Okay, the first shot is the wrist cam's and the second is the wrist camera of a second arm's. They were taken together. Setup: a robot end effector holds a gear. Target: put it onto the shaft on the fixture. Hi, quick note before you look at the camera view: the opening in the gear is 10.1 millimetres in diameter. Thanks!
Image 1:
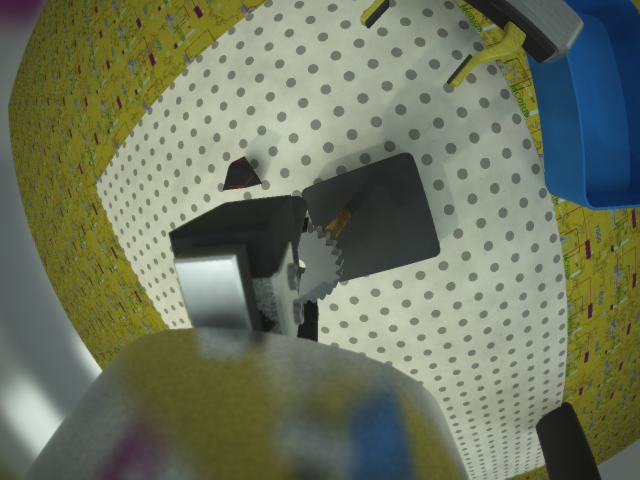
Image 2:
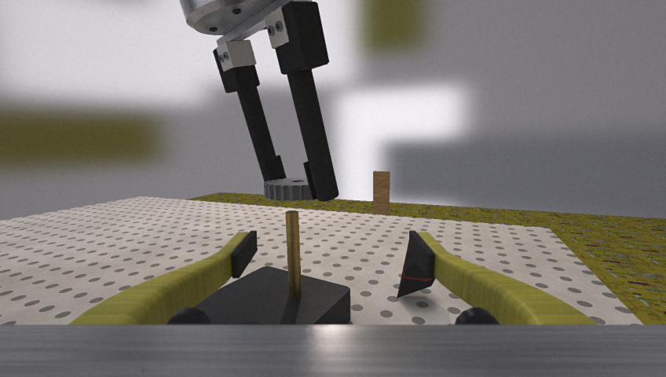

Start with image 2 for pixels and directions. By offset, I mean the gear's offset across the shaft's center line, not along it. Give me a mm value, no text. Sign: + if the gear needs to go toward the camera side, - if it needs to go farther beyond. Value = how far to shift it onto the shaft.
18.9

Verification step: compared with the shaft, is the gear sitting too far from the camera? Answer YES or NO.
YES

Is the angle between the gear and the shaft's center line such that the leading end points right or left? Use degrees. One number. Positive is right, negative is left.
0

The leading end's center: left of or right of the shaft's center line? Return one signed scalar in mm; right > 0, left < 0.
5.1
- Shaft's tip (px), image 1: [328, 236]
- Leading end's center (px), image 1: [303, 260]
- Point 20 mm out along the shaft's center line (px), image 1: [320, 246]
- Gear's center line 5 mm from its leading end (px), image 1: [300, 263]
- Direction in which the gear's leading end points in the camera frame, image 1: [0.26, -0.31, 0.92]
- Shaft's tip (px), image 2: [291, 211]
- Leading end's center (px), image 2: [298, 194]
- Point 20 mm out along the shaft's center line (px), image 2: [290, 183]
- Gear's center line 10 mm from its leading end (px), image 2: [297, 181]
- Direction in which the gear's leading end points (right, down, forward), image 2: [0.02, 0.99, 0.15]
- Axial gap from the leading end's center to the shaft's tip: 8.8 mm
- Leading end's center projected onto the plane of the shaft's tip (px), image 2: [298, 206]
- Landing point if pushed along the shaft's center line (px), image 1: [307, 254]
